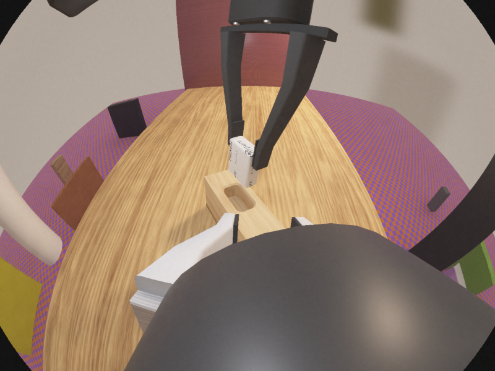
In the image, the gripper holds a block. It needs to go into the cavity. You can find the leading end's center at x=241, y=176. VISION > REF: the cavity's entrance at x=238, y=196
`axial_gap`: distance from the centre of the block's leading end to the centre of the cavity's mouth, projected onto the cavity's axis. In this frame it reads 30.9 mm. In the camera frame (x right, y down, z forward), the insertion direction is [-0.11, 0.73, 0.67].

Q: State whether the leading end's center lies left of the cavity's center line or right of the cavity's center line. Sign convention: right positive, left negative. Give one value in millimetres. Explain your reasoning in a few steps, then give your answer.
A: Leading end at x=241, y=176, cavity at x=238, y=196
Gap along the axis ≈ 30.9 mm
Pushed straight in, it lands at x=239, y=197
Its miss has a component of 1.2 px right
Scale that way ≈ 0.87 px/mm
Offset = 1.2 / 0.87 = 1.4 mm
Answer: 1.4
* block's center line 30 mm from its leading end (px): x=244, y=152
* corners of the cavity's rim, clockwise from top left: x=221, y=188, x=238, y=182, x=256, y=205, x=239, y=212
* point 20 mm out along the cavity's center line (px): x=239, y=183
